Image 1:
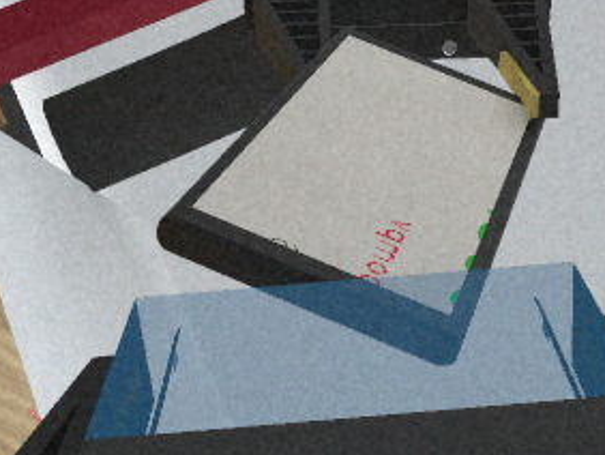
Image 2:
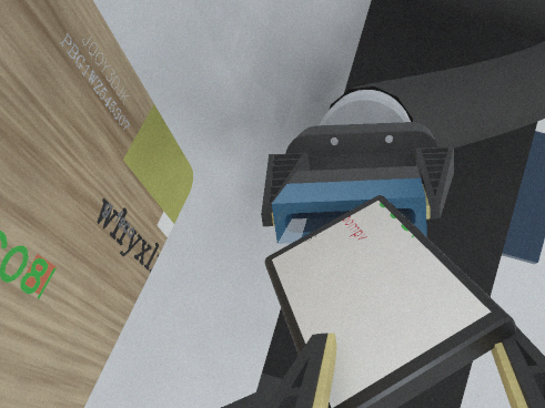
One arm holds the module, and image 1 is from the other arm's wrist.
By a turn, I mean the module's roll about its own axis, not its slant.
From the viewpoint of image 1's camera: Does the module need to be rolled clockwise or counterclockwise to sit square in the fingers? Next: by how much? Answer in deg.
Counterclockwise, 18 degrees
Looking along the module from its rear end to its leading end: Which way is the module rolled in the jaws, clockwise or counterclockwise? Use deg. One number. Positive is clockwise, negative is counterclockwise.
-18
